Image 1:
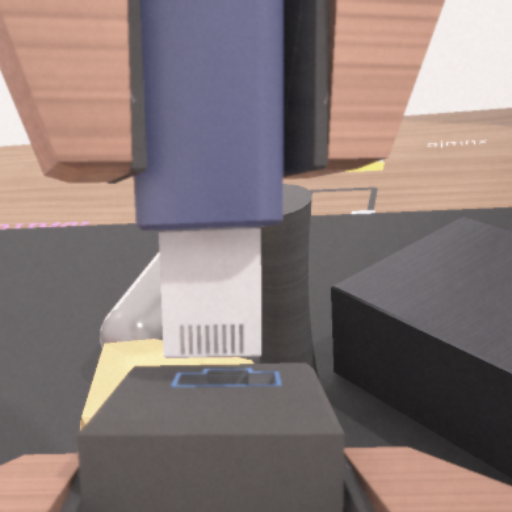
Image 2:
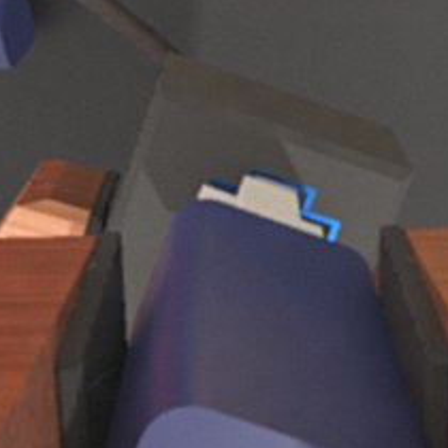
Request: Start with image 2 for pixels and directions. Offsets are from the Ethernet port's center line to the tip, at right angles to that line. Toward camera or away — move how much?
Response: 1.3 mm away from the camera.
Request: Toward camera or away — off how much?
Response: 1.3 mm toward the camera.
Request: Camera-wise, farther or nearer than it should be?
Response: Nearer
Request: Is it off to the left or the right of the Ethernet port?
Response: left
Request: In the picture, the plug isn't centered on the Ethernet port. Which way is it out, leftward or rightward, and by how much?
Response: Leftward, 1.1 mm
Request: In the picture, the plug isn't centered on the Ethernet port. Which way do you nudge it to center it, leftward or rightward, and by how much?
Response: Rightward, 1.1 mm
